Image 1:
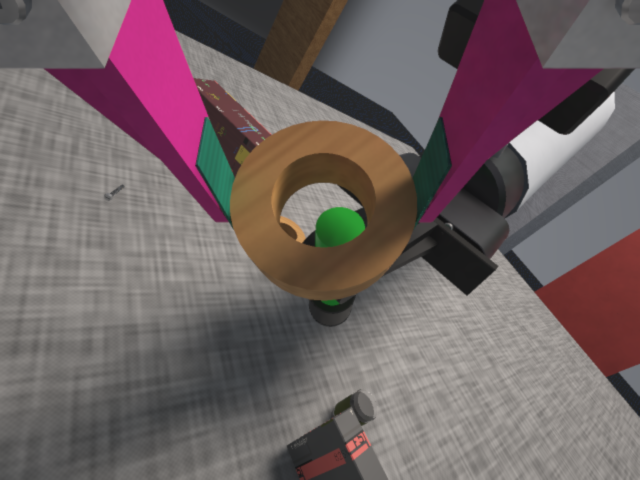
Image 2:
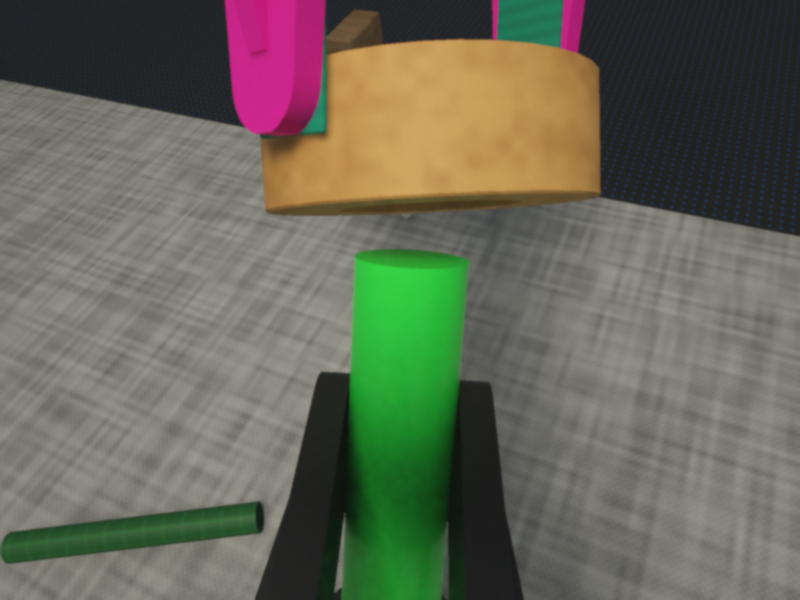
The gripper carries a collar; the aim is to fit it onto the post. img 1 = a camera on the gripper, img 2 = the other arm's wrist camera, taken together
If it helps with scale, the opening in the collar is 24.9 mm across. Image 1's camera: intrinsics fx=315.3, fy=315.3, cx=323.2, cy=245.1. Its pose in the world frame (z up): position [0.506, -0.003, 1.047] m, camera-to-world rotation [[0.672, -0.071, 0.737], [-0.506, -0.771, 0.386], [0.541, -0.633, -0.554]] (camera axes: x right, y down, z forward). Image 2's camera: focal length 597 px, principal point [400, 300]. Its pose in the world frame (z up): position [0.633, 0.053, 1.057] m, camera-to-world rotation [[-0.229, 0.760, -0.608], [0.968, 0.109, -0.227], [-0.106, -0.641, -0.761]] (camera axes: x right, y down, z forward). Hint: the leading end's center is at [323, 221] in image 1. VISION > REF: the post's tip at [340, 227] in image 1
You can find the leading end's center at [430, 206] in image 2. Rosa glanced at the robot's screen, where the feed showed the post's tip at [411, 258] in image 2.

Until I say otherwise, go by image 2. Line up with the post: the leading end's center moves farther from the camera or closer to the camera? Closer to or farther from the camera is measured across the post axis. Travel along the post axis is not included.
closer
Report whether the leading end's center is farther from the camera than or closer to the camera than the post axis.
farther
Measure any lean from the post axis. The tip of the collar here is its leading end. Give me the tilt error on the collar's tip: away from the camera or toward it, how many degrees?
Toward the camera, 7°
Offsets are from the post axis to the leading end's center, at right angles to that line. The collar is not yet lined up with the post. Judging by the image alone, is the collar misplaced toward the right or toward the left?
Toward the right
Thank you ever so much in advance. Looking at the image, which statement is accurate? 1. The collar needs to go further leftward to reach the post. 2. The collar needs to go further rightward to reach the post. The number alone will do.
1
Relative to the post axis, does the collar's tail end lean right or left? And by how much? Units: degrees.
6° left
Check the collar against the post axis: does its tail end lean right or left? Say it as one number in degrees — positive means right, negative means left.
-6
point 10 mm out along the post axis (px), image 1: [342, 209]
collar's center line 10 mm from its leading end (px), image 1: [323, 206]
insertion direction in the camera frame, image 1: [-0.02, 0.46, 0.89]
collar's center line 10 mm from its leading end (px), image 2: [427, 132]
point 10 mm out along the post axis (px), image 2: [416, 181]
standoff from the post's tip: 6.5 mm
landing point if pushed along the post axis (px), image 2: [427, 253]
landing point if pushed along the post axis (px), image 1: [323, 233]
